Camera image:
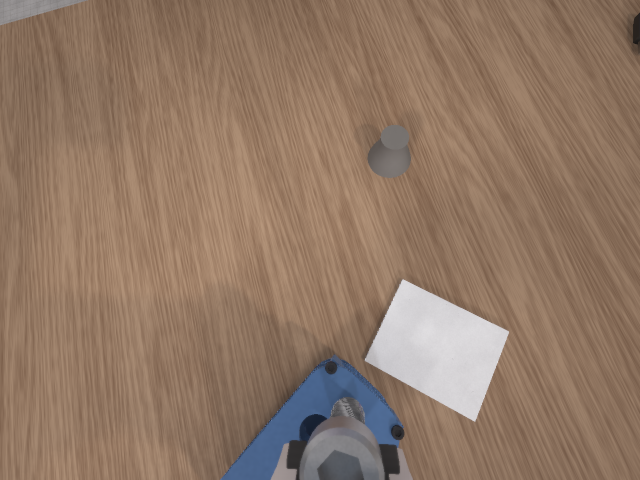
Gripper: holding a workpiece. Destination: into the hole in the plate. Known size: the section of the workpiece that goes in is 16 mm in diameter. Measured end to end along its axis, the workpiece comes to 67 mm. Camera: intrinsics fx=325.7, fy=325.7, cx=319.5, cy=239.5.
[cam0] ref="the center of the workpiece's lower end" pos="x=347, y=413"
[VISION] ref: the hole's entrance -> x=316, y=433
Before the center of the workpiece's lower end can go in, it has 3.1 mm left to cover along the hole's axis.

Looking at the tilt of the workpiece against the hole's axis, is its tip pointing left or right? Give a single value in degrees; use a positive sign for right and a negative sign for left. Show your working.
Tip at x=347, y=413
50 mm back along its center line: x=343, y=453
If it were straight, that would be at x=350, y=451
The difference has a component of 6.7 px left
At about 2.98 px/mm, that's 6.7 / 2.98 = 2.2 mm
Its rear end leans asin(2.2 / 50) = 3° that way, so its tip points right
Final answer: 3
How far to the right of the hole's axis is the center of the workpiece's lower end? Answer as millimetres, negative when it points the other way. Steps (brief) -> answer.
Tip at x=347, y=413, hole at x=316, y=433
Gap along the axis ≈ 3.1 mm
Pushed straight in, it lands at x=347, y=412
Its miss has a component of 31.7 px right
Scale that way ≈ 2.04 px/mm
Offset = 31.7 / 2.04 = 15.5 mm
Final answer: 15.5
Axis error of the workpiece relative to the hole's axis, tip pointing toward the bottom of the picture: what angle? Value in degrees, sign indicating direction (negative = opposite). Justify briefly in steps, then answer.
Tip at x=347, y=413
50 mm back along its center line: x=343, y=453
If it were straight, that would be at x=350, y=451
The difference has a component of 2.8 px toward the bottom of the picture
At about 3.37 px/mm, that's 2.8 / 3.37 = 0.8 mm
Its rear end leans asin(0.8 / 50) = 1° that way, so its tip points toward the top of the picture
Final answer: -1
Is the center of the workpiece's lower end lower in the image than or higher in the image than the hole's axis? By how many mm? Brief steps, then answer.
Tip at x=347, y=413, hole at x=316, y=433
Gap along the axis ≈ 3.1 mm
Pushed straight in, it lands at x=347, y=412
Its miss has a component of 21.9 px toward the top of the picture
Scale that way ≈ 2.26 px/mm
Offset = 21.9 / 2.26 = 9.7 mm
Final answer: higher, 9.7 mm
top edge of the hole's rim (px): x=316, y=414
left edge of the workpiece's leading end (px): x=333, y=413
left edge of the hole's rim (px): x=298, y=433
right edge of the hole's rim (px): x=334, y=434
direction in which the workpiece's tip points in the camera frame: [0.11, 0.24, 0.96]
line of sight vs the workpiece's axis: 14°
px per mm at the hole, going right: 2.0
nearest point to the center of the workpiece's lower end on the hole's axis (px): x=315, y=435
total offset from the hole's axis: 18.4 mm
